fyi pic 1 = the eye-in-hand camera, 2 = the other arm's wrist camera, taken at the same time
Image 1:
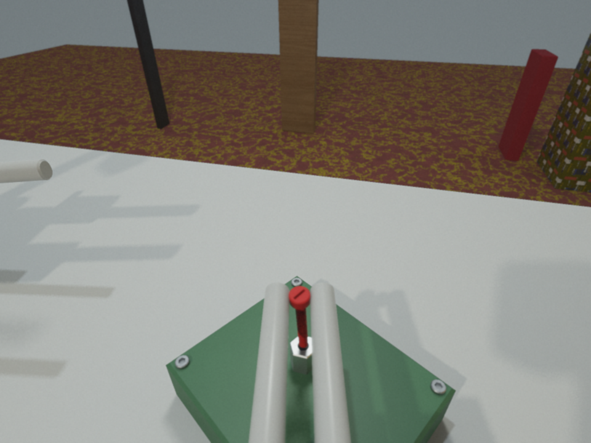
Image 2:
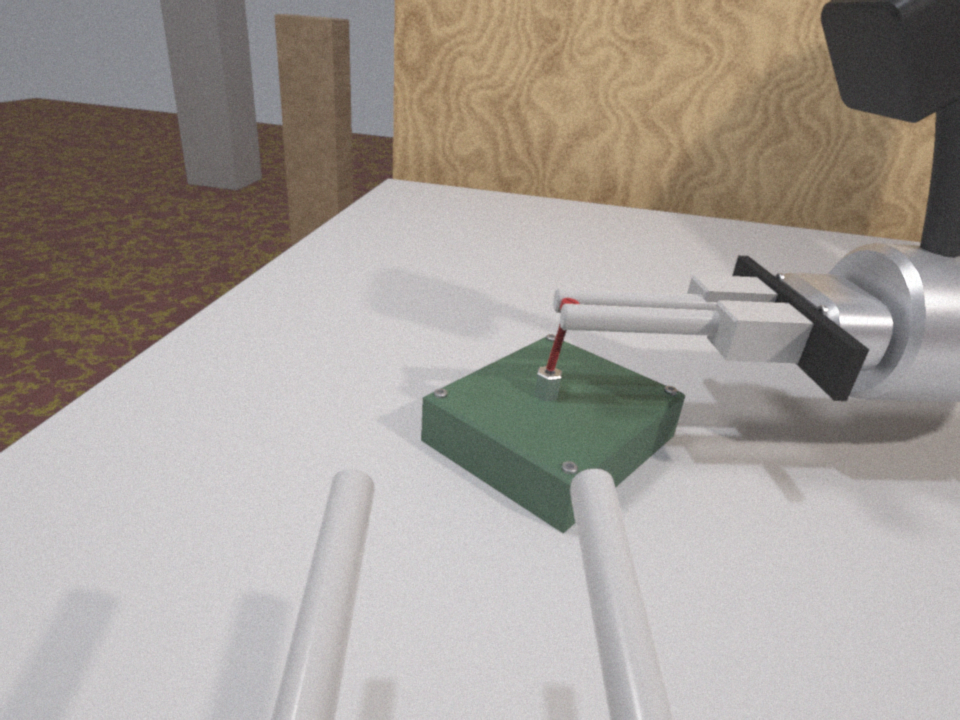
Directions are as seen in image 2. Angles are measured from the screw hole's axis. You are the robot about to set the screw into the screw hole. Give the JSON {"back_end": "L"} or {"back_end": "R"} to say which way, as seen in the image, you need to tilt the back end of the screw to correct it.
{"back_end": "L"}

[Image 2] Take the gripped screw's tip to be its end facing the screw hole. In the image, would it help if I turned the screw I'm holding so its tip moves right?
Yes

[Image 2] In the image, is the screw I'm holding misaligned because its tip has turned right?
No
